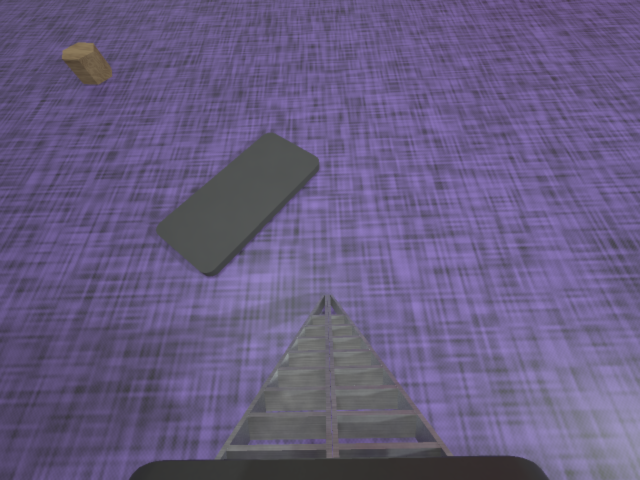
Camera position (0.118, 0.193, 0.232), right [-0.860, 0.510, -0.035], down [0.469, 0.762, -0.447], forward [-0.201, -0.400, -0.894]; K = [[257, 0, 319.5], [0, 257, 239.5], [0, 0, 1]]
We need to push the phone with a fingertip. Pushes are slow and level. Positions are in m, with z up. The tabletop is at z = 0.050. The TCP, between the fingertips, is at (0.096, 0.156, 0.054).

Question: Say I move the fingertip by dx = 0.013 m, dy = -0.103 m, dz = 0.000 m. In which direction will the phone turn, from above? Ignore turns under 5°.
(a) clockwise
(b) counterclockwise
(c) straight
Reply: c

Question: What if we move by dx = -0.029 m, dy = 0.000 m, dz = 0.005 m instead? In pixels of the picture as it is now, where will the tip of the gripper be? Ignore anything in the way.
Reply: (363, 276)
